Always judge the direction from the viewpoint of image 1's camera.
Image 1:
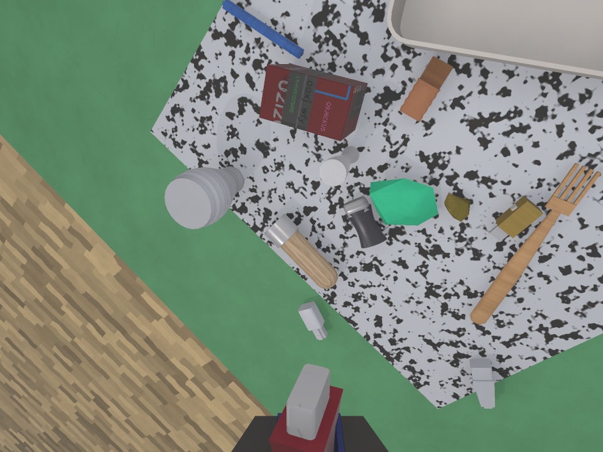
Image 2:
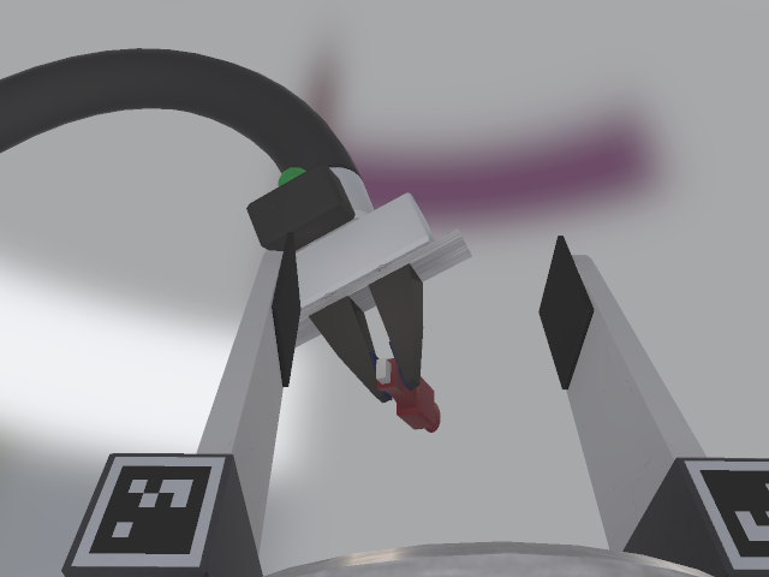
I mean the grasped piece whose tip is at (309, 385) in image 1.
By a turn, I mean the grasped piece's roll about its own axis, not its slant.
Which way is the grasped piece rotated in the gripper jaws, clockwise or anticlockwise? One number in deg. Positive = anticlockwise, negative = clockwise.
-19
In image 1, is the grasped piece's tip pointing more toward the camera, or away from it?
Toward
